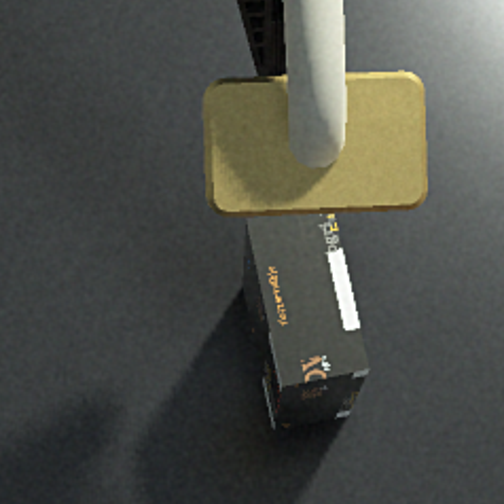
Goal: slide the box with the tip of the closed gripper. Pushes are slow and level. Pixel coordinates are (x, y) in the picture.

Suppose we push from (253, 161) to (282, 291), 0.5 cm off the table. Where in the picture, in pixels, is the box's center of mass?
(300, 323)

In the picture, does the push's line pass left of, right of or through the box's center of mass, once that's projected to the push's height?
Through it

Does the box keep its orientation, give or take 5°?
Yes.
